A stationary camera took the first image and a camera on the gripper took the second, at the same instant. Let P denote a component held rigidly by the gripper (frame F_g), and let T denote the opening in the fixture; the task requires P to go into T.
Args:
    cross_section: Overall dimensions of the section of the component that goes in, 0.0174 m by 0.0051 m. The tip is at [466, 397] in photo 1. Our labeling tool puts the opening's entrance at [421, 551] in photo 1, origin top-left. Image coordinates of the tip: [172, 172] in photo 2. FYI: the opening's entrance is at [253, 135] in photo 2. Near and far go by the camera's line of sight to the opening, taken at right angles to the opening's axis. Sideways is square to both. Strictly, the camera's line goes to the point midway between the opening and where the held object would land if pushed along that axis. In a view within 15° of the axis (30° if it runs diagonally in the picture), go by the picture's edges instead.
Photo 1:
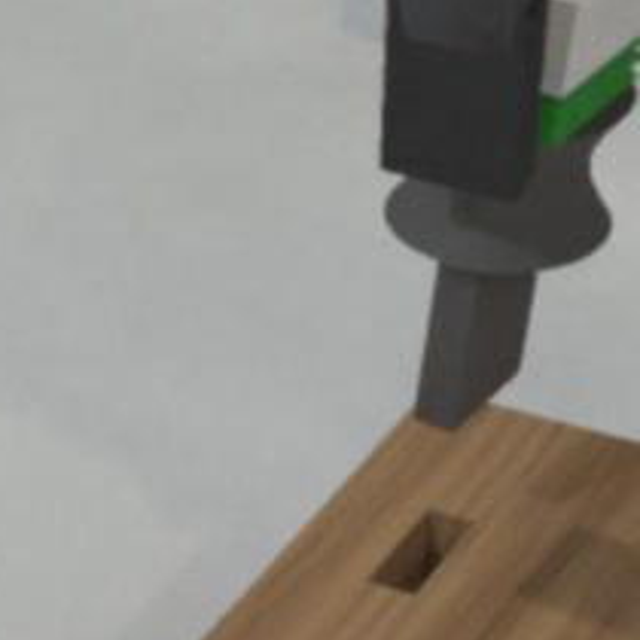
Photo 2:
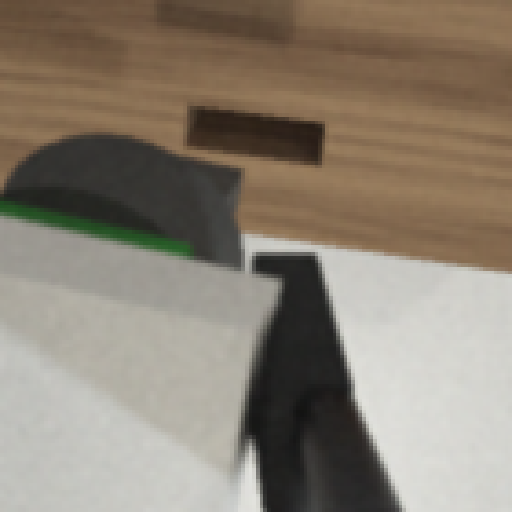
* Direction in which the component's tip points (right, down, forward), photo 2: [0.26, -0.42, 0.87]
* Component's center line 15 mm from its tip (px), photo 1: [486, 283]
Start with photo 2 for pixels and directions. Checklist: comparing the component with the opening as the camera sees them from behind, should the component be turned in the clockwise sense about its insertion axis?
No
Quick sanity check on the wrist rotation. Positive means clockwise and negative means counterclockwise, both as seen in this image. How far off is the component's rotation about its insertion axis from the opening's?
4°
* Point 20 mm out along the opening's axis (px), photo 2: [220, 195]
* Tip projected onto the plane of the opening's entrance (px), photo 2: [205, 120]
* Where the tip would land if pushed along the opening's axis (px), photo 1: [452, 528]
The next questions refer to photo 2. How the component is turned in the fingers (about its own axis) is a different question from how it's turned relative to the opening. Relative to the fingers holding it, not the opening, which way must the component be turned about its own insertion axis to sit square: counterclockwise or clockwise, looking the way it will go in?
Counterclockwise
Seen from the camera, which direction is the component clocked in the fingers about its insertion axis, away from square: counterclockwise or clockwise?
clockwise
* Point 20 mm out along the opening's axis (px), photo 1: [437, 403]
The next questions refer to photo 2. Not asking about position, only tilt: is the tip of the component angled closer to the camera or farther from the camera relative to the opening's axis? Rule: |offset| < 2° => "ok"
Farther
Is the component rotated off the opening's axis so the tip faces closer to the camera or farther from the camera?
Farther
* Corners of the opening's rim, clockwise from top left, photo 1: [428, 508], [475, 521], [414, 595], [366, 581]
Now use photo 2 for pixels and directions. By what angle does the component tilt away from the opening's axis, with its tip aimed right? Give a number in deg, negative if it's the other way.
2
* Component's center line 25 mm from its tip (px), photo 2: [113, 250]
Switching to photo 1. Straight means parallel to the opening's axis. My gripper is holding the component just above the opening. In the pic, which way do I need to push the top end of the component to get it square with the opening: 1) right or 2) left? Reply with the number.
2
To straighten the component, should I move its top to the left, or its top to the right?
Top to the left
